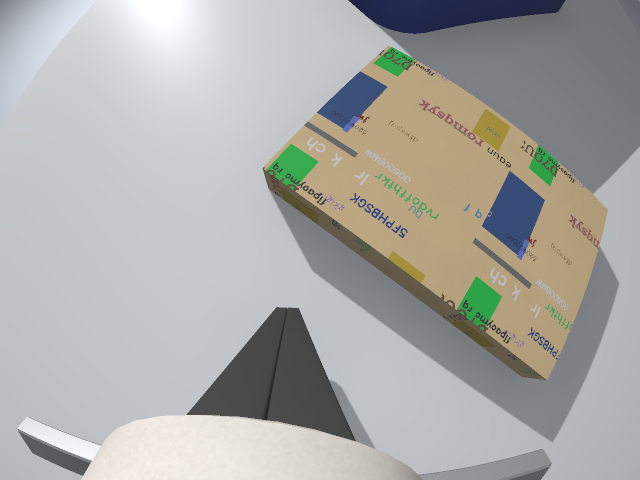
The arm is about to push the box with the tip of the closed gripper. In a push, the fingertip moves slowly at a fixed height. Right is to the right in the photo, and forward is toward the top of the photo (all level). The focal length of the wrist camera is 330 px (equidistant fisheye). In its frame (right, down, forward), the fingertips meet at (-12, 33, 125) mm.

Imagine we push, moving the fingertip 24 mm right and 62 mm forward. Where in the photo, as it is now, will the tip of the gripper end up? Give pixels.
(346, 178)

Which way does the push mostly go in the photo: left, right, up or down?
up

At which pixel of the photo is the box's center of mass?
(464, 196)

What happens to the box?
It slides, and turns clockwise by about 15° (seen from above).

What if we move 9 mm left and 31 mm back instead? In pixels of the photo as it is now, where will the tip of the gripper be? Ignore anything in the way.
(264, 401)
